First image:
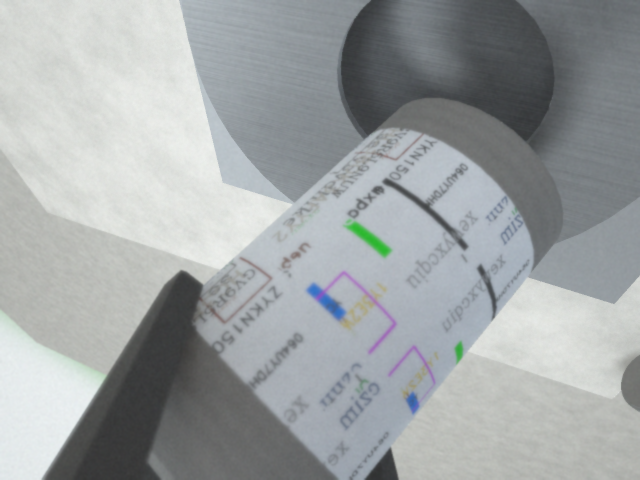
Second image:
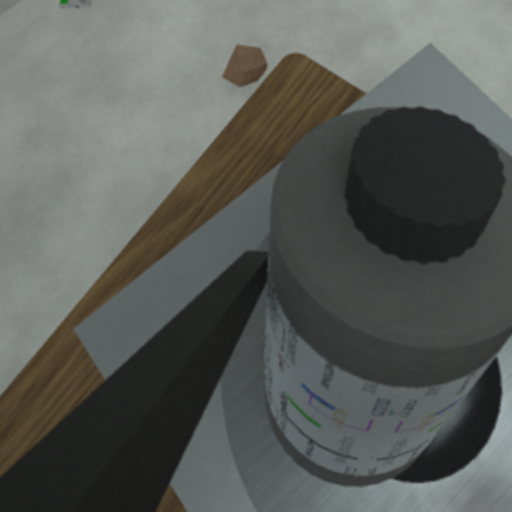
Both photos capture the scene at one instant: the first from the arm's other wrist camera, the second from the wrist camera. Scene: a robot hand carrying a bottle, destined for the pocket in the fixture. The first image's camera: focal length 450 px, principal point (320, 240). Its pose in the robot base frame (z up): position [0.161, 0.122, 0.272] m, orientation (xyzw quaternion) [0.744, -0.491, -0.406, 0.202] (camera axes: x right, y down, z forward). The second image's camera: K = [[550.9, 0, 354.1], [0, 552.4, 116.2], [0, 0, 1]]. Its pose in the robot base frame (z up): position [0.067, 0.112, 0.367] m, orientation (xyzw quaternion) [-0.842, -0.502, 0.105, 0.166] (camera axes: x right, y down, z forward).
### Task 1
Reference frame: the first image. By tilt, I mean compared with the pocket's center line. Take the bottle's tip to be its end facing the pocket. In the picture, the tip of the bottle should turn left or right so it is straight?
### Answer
left
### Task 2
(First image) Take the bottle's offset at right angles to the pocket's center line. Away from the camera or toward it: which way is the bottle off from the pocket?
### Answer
away
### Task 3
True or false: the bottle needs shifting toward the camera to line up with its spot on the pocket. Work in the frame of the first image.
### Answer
True
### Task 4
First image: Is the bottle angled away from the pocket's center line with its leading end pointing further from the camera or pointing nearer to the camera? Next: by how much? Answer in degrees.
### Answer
15° nearer
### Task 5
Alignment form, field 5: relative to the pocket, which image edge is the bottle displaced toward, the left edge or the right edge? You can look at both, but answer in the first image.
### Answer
Right edge
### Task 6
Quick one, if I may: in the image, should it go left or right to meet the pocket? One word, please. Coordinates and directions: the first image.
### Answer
left
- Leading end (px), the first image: (467, 181)
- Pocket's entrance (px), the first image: (435, 91)
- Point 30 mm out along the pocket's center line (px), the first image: (405, 150)
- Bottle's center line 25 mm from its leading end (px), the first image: (412, 239)
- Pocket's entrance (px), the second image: (413, 378)
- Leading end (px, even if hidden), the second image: (352, 385)
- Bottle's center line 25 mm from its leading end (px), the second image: (363, 354)
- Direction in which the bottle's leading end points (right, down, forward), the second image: [-0.13, 0.70, 0.70]
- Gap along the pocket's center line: 19.6 mm
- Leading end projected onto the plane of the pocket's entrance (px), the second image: (353, 381)
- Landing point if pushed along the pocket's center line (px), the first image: (480, 141)
